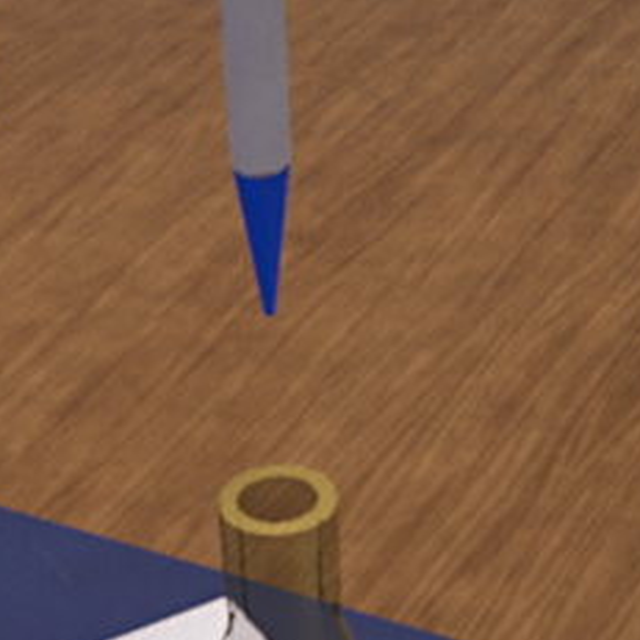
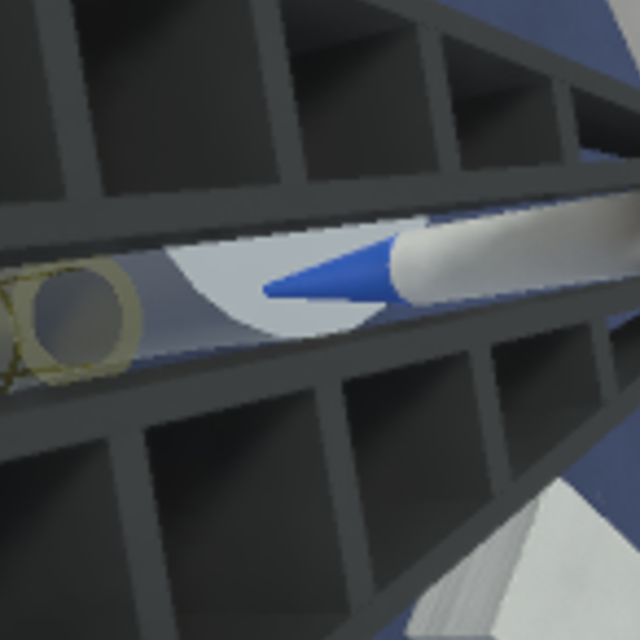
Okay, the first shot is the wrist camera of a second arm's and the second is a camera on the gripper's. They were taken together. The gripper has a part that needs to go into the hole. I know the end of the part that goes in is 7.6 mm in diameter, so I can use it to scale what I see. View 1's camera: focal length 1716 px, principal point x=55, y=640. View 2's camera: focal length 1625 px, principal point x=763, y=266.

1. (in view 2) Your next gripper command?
It's lined up and straight, so guide it straight in.
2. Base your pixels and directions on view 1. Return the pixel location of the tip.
x=269, y=313
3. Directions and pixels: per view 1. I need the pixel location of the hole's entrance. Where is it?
x=277, y=499
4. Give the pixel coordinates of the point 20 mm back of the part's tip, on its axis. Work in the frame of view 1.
x=262, y=181
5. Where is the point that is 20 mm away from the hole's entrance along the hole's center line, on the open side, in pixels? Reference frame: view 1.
x=271, y=387
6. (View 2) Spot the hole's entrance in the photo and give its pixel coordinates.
x=78, y=317
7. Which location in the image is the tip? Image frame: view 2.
x=268, y=290
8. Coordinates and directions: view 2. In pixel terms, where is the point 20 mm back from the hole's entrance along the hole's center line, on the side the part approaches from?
x=185, y=300
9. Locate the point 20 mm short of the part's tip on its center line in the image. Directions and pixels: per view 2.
x=396, y=270
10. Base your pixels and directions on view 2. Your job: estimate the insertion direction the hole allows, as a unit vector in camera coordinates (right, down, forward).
[-0.84, 0.11, 0.53]
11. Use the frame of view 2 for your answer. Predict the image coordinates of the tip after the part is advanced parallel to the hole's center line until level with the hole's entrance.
x=87, y=318
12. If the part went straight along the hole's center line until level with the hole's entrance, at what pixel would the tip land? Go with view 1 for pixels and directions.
x=280, y=503
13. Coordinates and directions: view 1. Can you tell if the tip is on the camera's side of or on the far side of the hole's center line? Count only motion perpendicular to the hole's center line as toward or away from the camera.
Camera's side
